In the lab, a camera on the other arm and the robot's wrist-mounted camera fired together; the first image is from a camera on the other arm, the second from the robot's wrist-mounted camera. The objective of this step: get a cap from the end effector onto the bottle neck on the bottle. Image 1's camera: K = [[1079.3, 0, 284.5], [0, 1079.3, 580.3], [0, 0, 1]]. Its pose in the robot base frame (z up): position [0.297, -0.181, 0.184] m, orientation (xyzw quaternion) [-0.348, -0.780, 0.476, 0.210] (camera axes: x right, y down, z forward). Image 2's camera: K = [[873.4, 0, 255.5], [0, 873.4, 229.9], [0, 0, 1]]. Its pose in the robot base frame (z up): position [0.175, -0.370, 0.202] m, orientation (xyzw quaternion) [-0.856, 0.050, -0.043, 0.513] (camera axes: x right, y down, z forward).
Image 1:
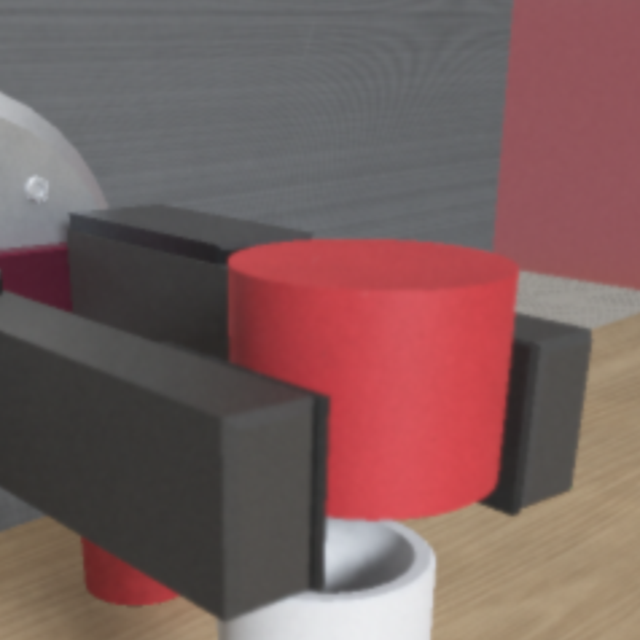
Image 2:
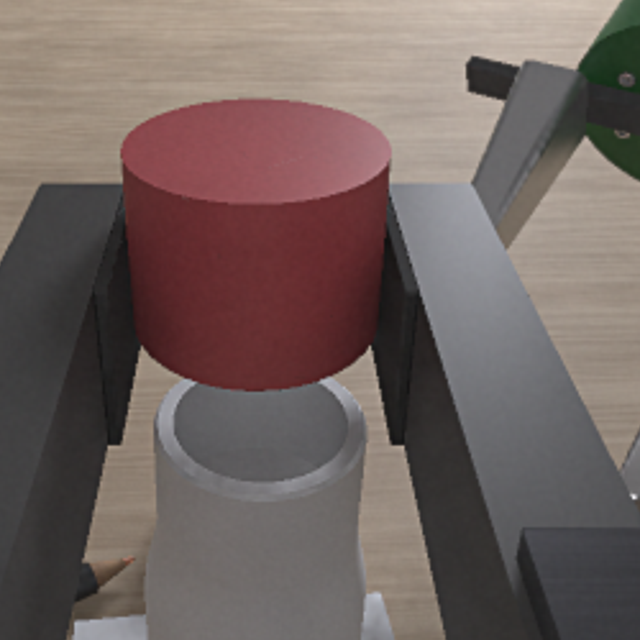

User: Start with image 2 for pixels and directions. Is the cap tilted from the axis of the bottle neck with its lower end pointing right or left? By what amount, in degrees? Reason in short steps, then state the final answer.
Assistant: Lower end at [255, 316]
20 mm back along its center line: [255, 192]
If it were straight, that would be at [259, 192]
The difference has a component of 3.3 px left
At about 7.38 px/mm, that's 3.3 / 7.38 = 0.4 mm
Its top leans asin(0.4 / 20) = 1° that way, so its lower end points right
Answer: 1 deg right
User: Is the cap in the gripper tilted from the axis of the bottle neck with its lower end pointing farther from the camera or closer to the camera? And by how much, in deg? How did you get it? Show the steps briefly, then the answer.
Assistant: Lower end at [255, 316]
20 mm back along its center line: [255, 192]
If it were straight, that would be at [259, 192]
The difference has a component of 0.2 px closer to the camera
At about 3.19 px/mm, that's 0.2 / 3.19 = 0.1 mm
Its top leans asin(0.1 / 20) = 0° that way
Answer: 0 deg
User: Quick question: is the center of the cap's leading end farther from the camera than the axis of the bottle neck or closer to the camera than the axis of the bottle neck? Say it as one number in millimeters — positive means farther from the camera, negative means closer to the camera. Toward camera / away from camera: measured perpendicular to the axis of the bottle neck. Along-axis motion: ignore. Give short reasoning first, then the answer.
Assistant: Image 2: lower end at [255, 316], bottle neck at [260, 419]
Image 1: lower end at [362, 469], bottle neck at [324, 551]
Let g be the gap along the axis, d the offset away from image 2's camera, and s the offset to the right in image 2
s ≈ -1.1 mm
In image 2 it looks 14.7 mm out along the axis: 0.76 g + 0.65 d = 14.7
In image 1 it looks 11.0 mm out along the axis: 0.9 g - 0.32 d - 0.29 s = 11.0
Solving: g = 14.1 mm, d = 6.2 mm
Answer: 6.2
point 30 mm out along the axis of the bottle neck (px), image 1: [327, 344]
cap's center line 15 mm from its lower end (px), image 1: [367, 359]
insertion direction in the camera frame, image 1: [0.00, 0.89, 0.46]
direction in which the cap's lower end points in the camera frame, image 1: [-0.01, 0.90, 0.44]
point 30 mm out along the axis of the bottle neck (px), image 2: [266, 240]
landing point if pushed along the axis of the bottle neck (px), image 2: [253, 392]
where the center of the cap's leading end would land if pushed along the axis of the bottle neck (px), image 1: [359, 564]
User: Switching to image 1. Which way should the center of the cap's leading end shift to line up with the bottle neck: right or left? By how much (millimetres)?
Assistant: 5.0 mm left
